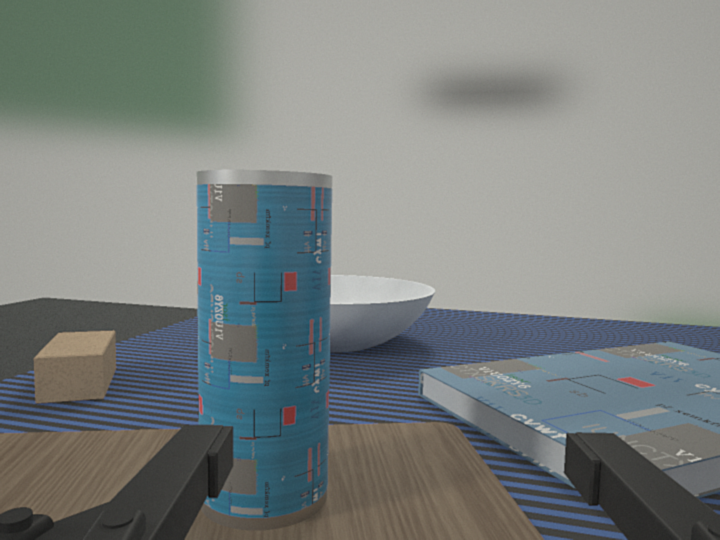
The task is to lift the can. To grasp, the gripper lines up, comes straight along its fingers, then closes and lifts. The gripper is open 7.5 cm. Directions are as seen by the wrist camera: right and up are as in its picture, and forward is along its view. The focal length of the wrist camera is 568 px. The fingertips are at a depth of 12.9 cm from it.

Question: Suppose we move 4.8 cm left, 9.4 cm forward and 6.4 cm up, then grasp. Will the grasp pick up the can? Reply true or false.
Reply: true
